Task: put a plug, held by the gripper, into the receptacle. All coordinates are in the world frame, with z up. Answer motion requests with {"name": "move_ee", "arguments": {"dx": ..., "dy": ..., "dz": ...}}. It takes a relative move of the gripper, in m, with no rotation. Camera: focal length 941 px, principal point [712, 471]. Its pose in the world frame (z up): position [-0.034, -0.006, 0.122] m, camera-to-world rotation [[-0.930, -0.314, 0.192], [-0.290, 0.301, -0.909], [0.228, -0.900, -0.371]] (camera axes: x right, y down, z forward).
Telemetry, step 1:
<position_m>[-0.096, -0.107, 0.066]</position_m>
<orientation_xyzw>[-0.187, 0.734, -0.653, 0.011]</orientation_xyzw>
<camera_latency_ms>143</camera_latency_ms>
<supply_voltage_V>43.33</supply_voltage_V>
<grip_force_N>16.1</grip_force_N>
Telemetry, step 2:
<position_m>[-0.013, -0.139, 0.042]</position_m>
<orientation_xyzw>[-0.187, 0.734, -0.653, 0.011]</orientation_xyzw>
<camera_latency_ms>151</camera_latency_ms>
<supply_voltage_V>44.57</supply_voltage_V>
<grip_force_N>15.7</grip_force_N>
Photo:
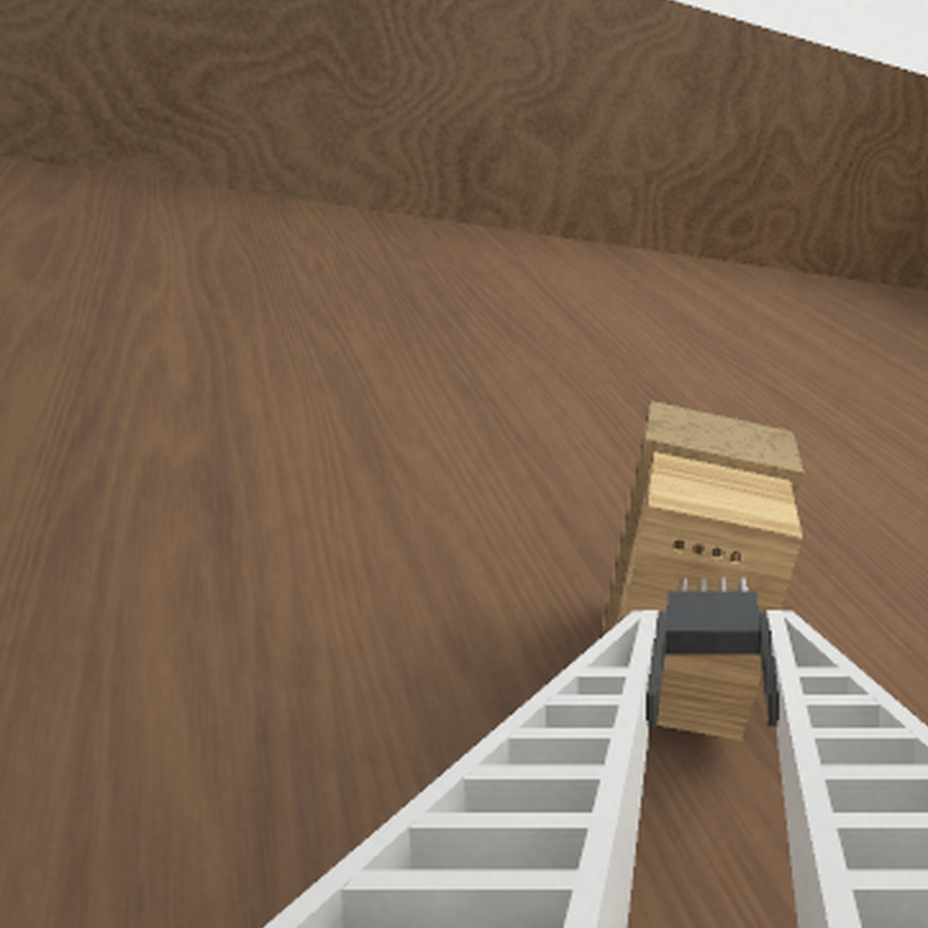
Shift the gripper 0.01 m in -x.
{"name": "move_ee", "arguments": {"dx": -0.010, "dy": 0.000, "dz": 0.000}}

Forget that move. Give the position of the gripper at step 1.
[-0.096, -0.107, 0.066]
